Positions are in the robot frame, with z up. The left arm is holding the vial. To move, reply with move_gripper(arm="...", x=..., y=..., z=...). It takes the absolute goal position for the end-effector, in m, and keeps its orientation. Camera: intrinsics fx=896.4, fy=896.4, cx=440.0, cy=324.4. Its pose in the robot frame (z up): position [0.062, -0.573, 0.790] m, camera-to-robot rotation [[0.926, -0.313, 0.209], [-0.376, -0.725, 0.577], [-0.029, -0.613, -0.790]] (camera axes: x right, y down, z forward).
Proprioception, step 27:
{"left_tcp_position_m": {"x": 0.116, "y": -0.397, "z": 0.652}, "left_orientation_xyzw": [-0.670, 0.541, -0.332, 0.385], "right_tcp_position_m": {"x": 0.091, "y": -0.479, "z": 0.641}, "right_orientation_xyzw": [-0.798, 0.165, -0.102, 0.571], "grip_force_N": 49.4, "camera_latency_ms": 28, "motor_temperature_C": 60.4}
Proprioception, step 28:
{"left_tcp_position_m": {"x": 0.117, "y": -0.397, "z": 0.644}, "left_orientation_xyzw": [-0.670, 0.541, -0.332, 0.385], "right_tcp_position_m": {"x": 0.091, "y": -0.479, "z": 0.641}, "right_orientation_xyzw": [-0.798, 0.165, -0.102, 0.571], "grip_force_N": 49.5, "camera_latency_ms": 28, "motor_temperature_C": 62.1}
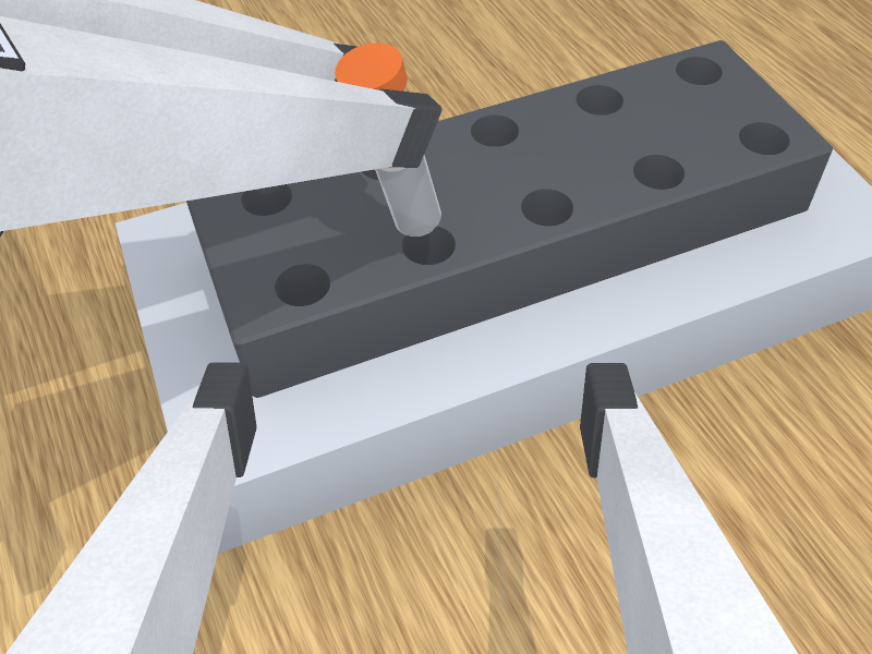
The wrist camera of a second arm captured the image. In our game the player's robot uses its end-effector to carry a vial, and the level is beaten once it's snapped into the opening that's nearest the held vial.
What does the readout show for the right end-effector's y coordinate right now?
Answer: -0.479

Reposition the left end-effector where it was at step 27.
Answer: move_gripper(arm="left", x=0.116, y=-0.397, z=0.652)

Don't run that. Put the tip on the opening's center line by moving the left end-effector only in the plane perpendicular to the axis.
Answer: move_gripper(arm="left", x=0.120, y=-0.397, z=0.644)

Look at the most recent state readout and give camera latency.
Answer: 28 ms
